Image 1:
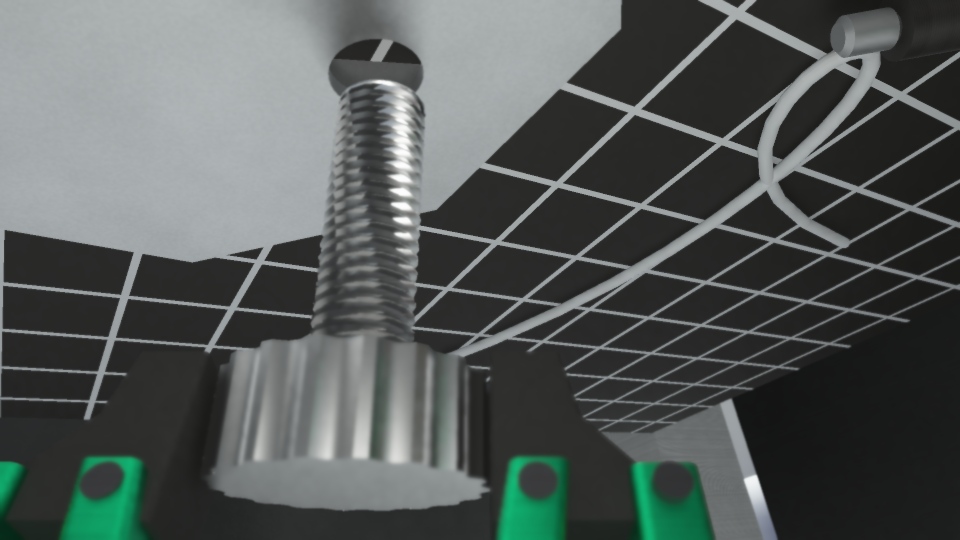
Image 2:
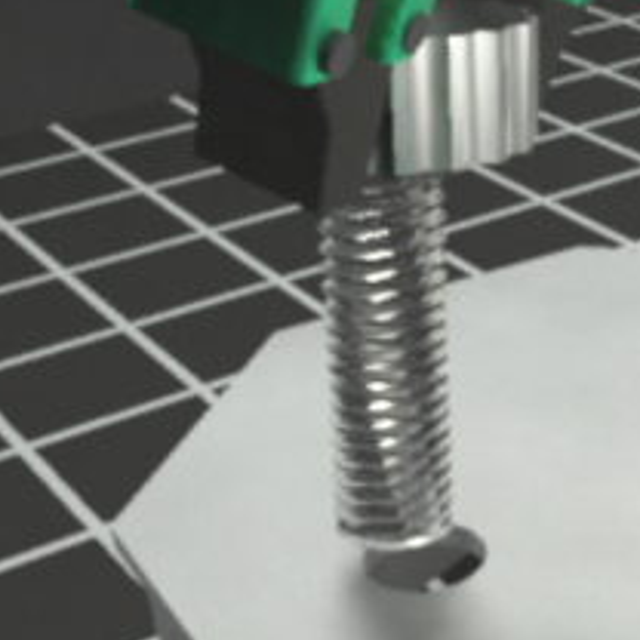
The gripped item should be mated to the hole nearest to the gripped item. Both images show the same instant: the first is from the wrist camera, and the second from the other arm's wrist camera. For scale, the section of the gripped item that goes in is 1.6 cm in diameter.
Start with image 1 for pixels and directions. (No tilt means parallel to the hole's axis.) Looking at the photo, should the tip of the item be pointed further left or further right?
It should be pointed further left.

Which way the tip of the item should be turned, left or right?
It should be turned to the left.

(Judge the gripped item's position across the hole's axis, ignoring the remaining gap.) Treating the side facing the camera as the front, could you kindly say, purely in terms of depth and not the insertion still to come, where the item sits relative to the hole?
Behind it

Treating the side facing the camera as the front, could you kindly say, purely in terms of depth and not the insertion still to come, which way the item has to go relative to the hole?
Toward the front
